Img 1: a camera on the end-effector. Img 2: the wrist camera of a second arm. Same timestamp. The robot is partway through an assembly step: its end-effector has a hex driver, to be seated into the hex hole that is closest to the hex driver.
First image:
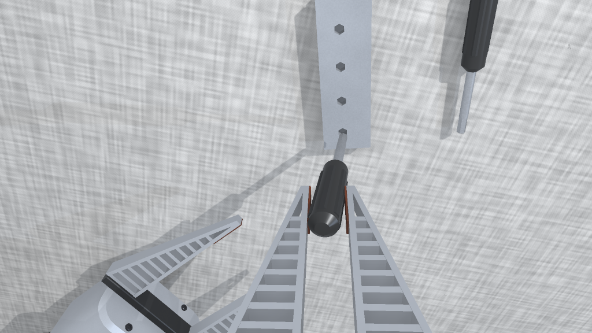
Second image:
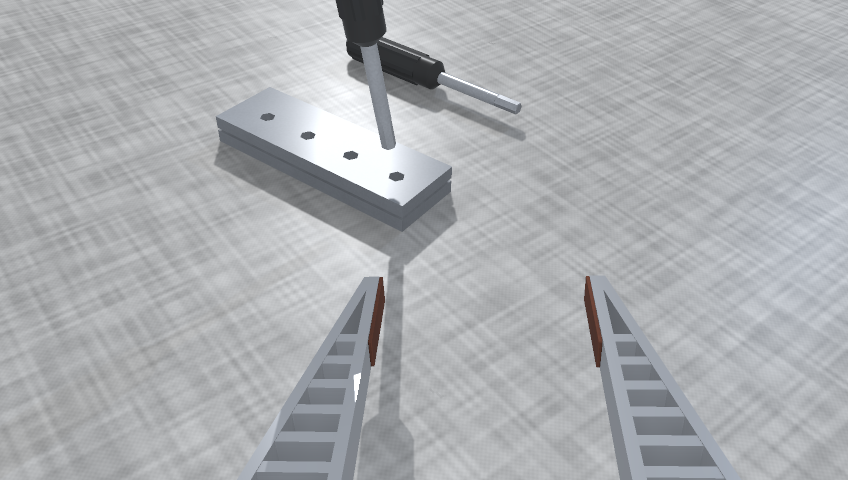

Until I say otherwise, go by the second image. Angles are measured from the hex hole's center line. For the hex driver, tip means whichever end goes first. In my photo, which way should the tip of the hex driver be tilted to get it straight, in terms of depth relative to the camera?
Toward the camera
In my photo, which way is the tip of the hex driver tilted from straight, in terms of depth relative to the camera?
Away from the camera
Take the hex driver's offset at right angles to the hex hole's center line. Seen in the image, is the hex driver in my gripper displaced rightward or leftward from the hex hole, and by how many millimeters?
Leftward, 2.4 mm
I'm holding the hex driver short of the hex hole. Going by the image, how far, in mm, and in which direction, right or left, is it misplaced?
2.4 mm, left
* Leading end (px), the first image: [343, 136]
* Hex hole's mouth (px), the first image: [342, 132]
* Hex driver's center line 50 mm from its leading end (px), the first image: [333, 180]
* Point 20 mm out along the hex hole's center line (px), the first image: [343, 149]
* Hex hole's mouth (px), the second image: [396, 176]
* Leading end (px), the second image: [389, 146]
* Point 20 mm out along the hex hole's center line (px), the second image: [396, 125]
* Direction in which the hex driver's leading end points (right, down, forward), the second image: [0.13, 0.73, 0.67]
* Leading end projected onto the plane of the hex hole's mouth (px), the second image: [389, 173]
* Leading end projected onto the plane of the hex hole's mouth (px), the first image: [342, 127]
